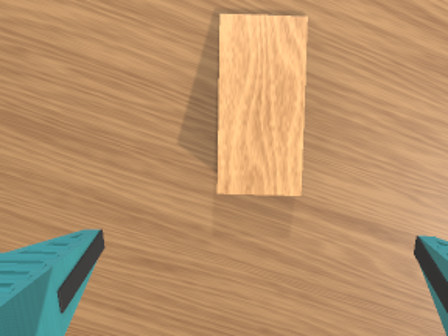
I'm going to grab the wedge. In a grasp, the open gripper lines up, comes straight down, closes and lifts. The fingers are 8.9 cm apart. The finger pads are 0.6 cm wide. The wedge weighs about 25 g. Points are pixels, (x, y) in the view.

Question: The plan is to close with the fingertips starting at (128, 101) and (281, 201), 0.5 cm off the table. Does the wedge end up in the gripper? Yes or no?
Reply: No
